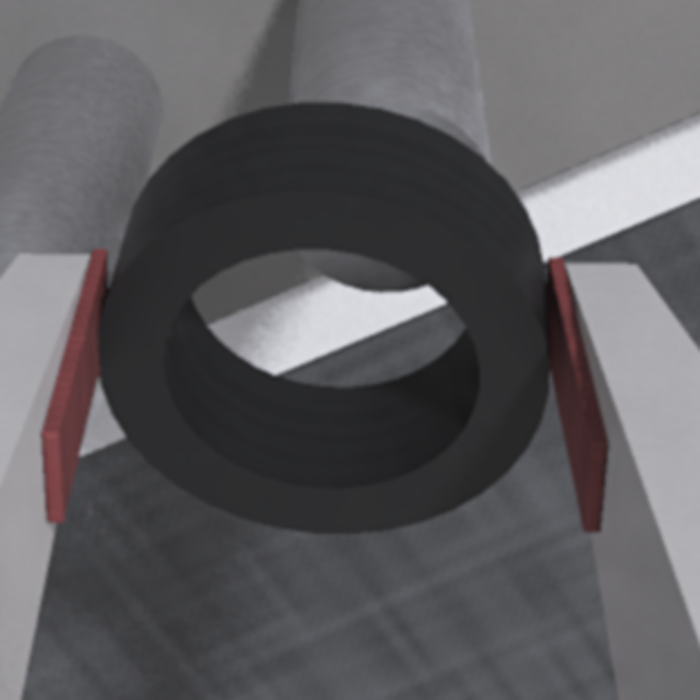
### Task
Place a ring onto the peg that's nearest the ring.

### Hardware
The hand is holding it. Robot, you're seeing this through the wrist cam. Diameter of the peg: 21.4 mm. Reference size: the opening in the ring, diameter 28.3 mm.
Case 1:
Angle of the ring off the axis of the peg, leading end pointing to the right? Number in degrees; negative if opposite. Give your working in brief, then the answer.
Leading end at [332, 276]
10 mm back along its center line: [324, 346]
If it were straight, that would be at [329, 334]
The difference has a component of 5.6 px to the left
At about 11.01 px/mm, that's 5.6 / 11.01 = 0.5 mm
Its rear end leans asin(0.5 / 10) = 3° that way, so its leading end points to the right
So: 3
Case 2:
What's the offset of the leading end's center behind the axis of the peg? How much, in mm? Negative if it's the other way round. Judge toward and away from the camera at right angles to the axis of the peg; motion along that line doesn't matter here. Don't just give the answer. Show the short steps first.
Leading end at [332, 276], peg at [387, 201]
Gap along the axis ≈ 7.8 mm
Pushed straight on, it lands at [333, 235]
Its miss has a component of 35.6 px away from the viewer
Scale that way ≈ 8.77 px/mm
Offset = 35.6 / 8.77 = 4.1 mm
So: 4.1
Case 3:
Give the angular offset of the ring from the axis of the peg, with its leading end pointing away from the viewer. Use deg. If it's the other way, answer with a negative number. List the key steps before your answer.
If it were straight, the ring would be seen about 31° from end-on
It's seen about 39° from end-on
Its rear end leans 39 - 31 = 8° away from the viewer, so its leading end points toward the viewer
So: -8
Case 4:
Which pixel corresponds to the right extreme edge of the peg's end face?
[495, 202]
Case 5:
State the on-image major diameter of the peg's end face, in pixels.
216 px
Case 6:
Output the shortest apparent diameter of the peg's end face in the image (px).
188 px
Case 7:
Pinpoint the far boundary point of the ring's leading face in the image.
[333, 430]
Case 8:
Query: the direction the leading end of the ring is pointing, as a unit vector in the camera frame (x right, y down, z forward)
[0.08, -0.54, 0.84]
